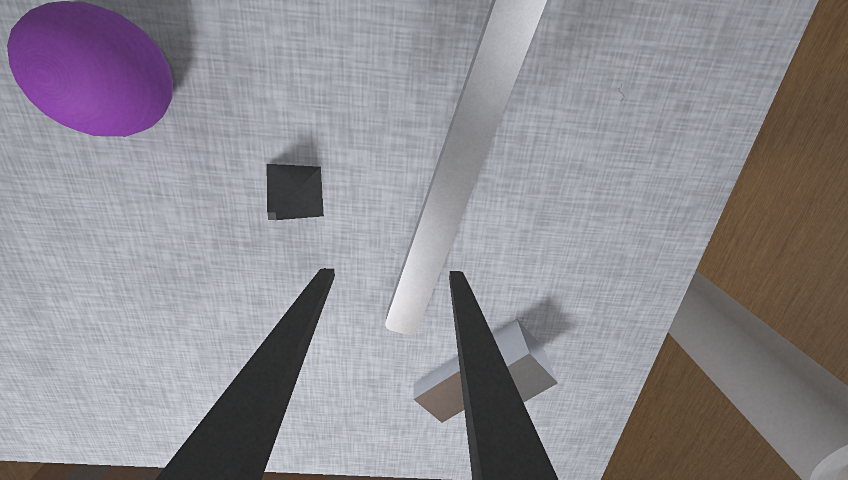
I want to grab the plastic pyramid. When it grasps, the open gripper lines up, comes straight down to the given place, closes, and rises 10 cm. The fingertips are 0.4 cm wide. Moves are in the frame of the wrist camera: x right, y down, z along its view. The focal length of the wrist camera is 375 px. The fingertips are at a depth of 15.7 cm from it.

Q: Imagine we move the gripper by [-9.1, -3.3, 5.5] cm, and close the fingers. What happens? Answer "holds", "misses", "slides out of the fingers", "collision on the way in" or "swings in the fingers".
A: collision on the way in

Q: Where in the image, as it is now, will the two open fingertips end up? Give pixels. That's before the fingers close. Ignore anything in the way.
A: [195, 205] and [281, 207]

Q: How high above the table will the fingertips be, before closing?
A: 2.2 cm

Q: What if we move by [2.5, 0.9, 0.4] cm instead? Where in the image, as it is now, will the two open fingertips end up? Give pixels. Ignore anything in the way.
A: [394, 292] and [505, 294]

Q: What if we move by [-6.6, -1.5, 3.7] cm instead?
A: [224, 236] and [317, 238]

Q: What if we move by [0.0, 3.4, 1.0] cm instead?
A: [339, 346] and [447, 347]

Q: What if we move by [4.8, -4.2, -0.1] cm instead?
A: [450, 170] and [565, 173]

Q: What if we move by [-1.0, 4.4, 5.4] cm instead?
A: [340, 341] and [425, 343]

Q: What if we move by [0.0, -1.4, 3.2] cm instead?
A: [349, 238] and [445, 241]
